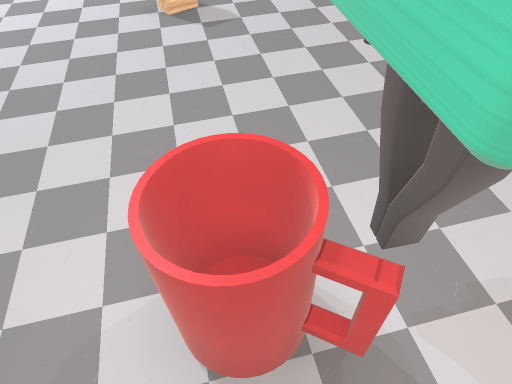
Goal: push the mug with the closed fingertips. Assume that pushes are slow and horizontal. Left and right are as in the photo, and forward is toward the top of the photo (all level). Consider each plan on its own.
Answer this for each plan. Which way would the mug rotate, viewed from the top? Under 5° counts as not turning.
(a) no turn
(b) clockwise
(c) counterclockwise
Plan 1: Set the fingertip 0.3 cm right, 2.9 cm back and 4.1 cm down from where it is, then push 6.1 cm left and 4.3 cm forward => c
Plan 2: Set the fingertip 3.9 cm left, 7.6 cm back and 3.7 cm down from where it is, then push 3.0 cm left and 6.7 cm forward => b
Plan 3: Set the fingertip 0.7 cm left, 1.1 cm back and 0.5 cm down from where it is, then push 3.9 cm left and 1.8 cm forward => c
